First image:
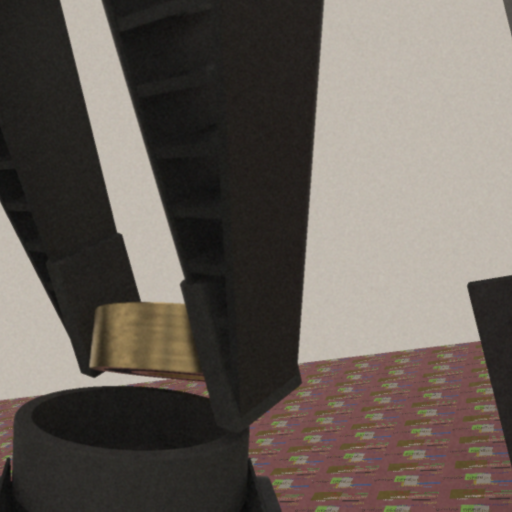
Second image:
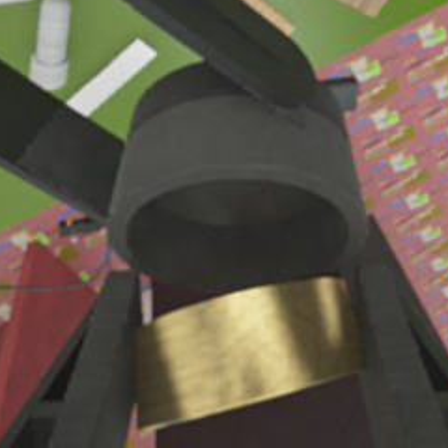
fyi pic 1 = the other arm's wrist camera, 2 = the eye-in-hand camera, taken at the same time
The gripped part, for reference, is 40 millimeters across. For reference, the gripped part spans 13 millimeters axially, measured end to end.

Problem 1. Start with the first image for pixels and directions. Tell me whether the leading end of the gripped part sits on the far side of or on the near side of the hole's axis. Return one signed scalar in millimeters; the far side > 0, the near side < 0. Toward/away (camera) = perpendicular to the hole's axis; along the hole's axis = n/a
9

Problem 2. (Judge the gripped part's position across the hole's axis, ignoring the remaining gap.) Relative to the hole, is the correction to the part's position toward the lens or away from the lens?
Toward the lens

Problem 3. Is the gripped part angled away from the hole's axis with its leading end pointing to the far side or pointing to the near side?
near side

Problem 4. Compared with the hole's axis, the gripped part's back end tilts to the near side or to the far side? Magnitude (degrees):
16° to the far side

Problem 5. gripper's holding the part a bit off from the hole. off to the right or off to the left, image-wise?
to the right

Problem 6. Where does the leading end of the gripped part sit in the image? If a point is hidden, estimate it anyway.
(181, 376)

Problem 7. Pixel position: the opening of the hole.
(131, 415)

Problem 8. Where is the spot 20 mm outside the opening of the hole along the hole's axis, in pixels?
(135, 317)

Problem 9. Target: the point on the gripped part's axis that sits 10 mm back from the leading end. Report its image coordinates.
(184, 330)

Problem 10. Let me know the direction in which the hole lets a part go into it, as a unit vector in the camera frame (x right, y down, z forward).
[-0.04, 1.00, 0.05]

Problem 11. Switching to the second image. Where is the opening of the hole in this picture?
(238, 241)

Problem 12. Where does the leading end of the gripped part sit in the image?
(242, 310)

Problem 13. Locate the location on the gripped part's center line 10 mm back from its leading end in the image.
(253, 377)

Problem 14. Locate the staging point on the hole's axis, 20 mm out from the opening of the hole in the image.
(238, 381)

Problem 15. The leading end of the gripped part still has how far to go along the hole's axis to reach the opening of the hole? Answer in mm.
6 mm

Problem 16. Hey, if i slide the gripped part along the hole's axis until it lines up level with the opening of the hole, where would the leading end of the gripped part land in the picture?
(242, 274)

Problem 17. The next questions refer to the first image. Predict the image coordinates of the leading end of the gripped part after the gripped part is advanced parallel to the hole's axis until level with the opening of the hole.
(180, 405)
